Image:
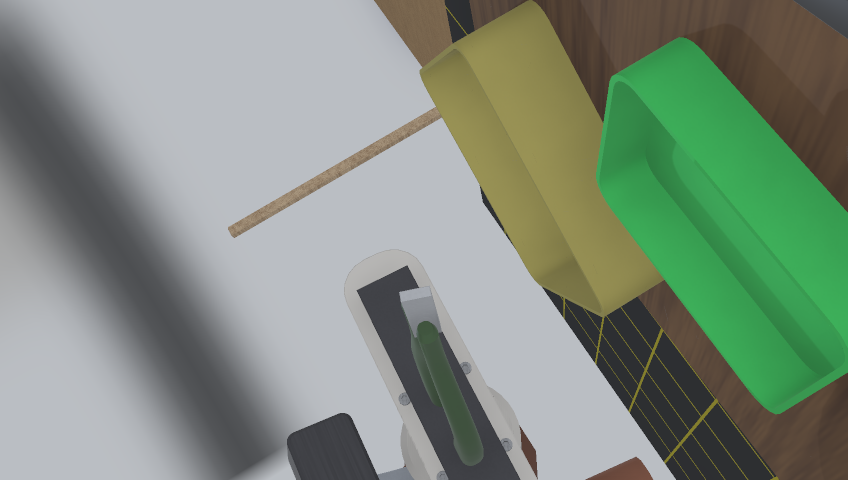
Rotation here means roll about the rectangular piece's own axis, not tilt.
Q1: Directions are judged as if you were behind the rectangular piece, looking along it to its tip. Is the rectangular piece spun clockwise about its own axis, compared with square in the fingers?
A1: No
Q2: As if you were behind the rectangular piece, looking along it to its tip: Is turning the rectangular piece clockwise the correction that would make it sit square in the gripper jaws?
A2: Yes
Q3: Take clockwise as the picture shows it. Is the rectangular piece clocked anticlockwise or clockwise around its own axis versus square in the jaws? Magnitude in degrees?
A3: 16° clockwise
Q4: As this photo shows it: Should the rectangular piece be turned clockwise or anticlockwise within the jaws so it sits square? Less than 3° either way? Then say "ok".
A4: Anticlockwise
